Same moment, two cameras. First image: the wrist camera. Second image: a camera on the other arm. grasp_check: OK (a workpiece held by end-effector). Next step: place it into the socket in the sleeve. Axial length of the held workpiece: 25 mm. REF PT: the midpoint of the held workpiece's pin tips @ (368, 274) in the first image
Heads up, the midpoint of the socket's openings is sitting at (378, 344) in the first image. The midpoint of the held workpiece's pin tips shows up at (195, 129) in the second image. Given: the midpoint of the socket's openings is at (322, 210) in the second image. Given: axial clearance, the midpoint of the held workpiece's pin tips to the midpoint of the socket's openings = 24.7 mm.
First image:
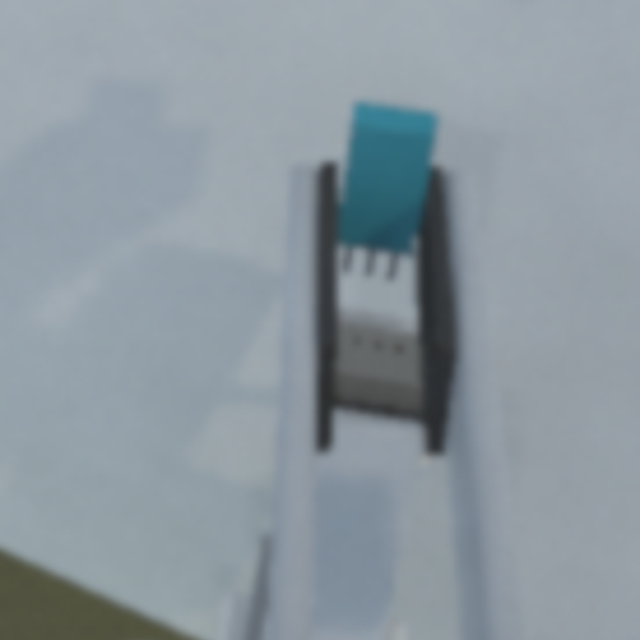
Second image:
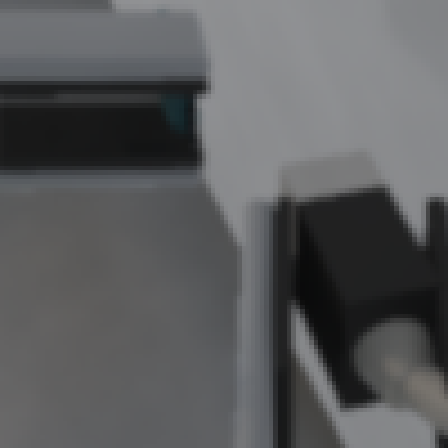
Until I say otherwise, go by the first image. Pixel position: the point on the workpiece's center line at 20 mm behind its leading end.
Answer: (389, 150)
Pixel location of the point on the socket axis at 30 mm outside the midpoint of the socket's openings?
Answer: (412, 186)
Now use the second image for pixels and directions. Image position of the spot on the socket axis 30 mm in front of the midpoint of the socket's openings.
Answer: (255, 75)
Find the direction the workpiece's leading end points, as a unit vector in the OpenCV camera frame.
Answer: [0.28, 0.55, -0.78]
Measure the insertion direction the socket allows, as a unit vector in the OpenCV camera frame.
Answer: [0.28, 0.56, -0.78]
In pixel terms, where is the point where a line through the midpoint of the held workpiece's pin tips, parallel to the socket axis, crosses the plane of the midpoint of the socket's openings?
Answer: (244, 247)
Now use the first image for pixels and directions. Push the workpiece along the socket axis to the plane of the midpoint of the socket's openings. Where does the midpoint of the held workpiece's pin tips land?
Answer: (343, 401)
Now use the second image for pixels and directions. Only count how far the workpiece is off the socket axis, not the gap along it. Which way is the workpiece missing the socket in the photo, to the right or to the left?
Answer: It's missing it to the left.
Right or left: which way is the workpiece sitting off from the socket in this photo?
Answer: left
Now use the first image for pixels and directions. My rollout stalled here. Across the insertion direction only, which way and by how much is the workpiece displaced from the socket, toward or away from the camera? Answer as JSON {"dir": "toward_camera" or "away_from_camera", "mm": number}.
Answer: {"dir": "toward_camera", "mm": 9.8}
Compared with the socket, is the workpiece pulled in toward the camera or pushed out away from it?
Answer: Pulled in
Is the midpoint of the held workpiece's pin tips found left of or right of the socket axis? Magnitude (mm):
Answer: Left, 2.9 mm
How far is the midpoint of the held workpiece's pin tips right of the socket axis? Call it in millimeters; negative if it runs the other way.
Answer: -2.9
